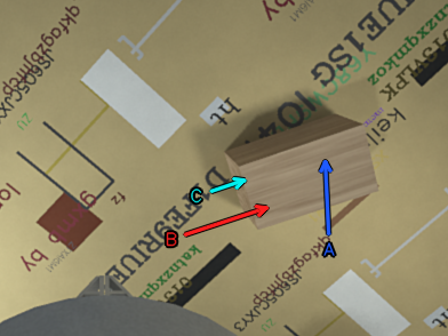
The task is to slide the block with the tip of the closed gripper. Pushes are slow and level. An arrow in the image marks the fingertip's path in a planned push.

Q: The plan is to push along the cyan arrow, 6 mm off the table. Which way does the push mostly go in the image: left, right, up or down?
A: right

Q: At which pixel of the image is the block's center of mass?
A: (297, 170)

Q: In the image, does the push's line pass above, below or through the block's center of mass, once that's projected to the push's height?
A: Through it

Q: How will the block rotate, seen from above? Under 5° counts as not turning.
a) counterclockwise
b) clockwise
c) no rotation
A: c
